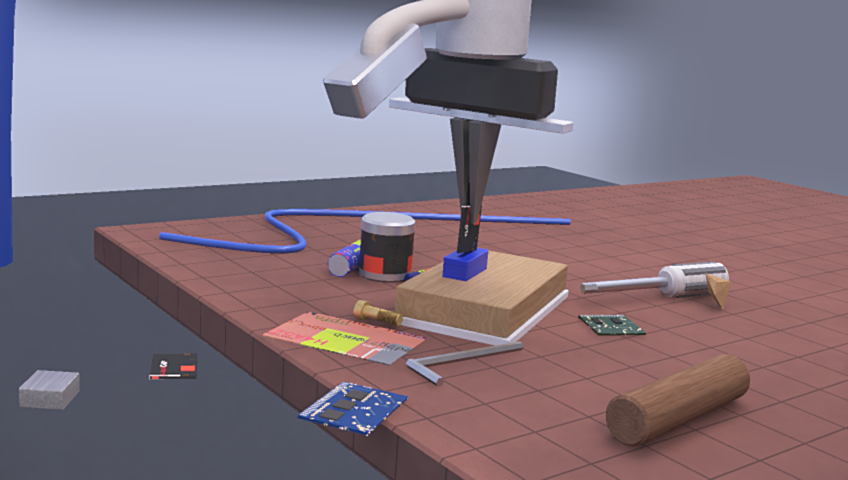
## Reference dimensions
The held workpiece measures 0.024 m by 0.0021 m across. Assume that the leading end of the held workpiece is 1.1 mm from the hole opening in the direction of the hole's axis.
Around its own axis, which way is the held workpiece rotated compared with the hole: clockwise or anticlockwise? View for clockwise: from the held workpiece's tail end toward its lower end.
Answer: clockwise
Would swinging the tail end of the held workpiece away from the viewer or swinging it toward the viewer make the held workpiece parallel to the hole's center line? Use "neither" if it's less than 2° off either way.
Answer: toward
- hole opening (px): [466, 253]
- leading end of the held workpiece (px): [466, 251]
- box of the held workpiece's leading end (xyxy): [456, 249, 476, 253]
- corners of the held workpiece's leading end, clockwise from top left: [456, 253], [474, 249], [476, 250], [459, 253]
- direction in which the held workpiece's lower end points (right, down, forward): [-0.10, 0.98, 0.16]
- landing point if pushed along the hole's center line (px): [466, 253]
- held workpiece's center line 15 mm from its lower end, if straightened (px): [468, 230]
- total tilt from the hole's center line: 5°
